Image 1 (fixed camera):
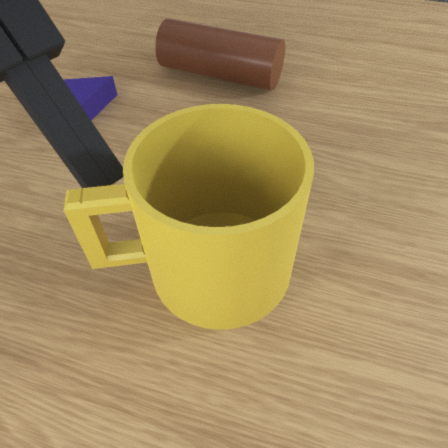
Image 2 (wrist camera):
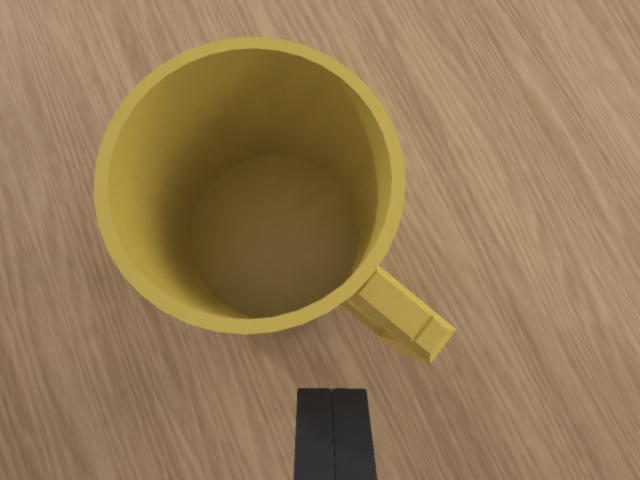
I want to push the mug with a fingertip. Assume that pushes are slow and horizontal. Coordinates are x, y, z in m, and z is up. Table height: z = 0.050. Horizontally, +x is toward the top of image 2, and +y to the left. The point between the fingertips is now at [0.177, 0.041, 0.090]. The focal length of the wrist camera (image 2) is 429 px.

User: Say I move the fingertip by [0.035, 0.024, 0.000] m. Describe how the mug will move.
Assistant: It slides, and turns clockwise by about 15° (seen from above).

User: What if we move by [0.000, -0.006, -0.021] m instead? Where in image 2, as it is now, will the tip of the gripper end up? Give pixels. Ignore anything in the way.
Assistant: [343, 386]

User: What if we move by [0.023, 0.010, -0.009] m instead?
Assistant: [300, 322]
